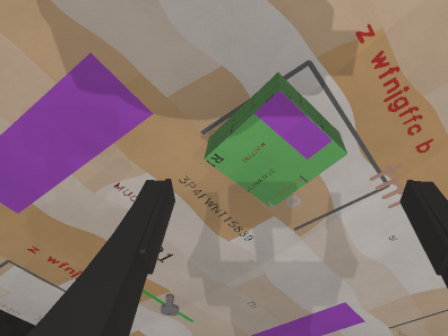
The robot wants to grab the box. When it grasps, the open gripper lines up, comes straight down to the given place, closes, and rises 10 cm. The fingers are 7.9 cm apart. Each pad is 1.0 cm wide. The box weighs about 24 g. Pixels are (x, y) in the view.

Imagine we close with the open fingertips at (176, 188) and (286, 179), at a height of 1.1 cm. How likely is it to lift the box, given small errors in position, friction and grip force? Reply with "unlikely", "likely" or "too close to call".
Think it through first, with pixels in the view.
Way in: a finger hits the box at (289, 186).
Answer: unlikely
